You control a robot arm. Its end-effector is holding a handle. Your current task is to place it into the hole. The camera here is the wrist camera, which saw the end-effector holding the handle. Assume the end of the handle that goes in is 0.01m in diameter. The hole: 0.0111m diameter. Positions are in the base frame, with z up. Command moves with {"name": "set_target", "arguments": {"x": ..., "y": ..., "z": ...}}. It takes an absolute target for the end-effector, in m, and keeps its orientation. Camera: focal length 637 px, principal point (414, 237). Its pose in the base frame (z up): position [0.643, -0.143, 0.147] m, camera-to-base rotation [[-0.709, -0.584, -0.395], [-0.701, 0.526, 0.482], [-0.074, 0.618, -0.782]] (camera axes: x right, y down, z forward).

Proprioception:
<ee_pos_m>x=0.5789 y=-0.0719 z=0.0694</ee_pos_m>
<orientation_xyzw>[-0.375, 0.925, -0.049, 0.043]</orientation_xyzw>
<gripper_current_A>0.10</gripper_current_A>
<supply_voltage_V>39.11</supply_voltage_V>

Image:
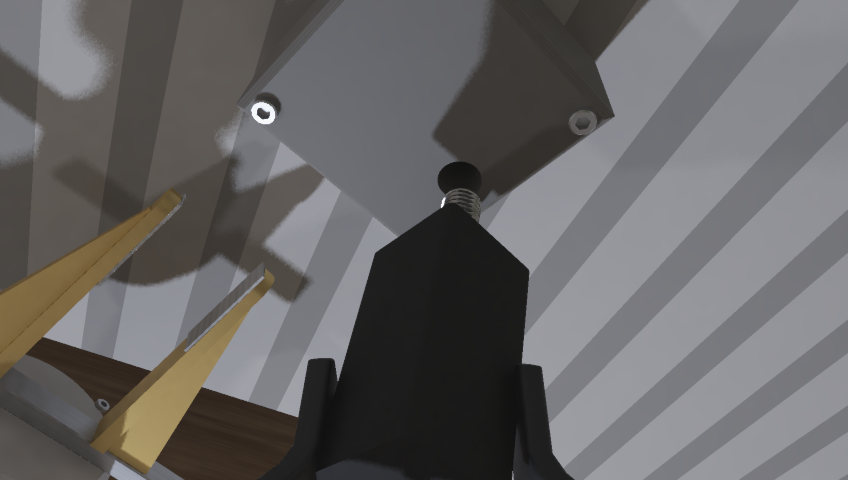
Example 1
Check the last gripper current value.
0.10 A
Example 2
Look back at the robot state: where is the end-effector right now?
x=0.5789 y=-0.0719 z=0.0694
